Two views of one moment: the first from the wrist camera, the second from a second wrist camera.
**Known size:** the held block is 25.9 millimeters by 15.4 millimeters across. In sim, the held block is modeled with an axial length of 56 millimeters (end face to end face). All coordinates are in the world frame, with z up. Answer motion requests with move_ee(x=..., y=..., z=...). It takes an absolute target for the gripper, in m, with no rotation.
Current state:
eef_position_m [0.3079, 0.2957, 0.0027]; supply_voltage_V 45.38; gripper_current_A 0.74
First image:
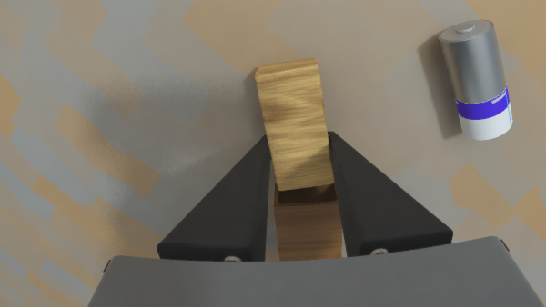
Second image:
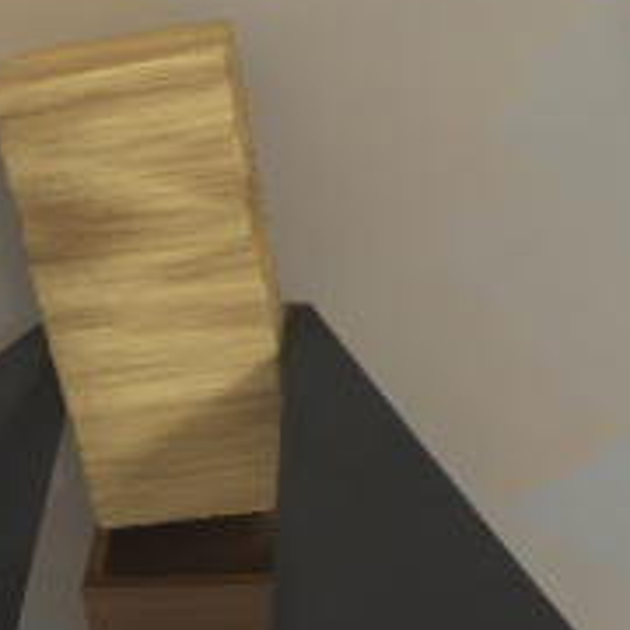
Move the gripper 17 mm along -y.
move_ee(x=0.3079, y=0.2787, z=0.0027)

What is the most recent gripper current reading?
0.74 A
